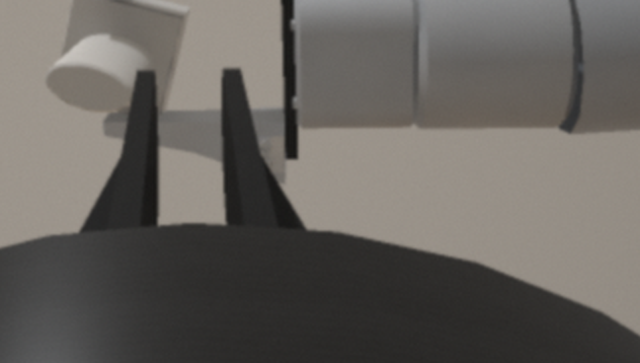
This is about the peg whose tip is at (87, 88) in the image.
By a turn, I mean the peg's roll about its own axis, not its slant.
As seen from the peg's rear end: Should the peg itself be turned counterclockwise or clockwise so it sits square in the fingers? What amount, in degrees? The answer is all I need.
16° clockwise
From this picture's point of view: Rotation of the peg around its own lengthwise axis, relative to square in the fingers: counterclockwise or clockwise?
clockwise
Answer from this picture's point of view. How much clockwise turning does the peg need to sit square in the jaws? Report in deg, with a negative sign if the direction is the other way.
-16
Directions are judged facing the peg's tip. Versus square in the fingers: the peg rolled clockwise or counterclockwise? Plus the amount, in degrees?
16° clockwise
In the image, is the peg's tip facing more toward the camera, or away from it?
toward
